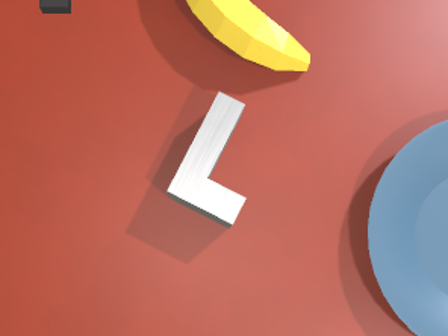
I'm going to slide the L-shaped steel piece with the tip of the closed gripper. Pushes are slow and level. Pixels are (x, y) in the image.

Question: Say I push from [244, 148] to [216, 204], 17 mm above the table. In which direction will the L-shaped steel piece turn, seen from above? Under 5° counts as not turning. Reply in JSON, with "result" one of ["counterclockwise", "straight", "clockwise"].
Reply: {"result": "clockwise"}
